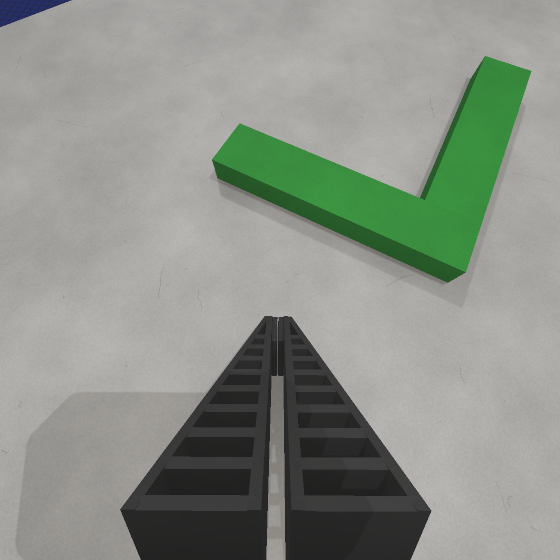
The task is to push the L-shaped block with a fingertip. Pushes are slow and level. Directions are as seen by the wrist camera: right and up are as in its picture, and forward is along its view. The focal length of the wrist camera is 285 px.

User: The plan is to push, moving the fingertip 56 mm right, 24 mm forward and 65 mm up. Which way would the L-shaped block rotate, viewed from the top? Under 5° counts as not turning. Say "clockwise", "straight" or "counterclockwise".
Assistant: straight
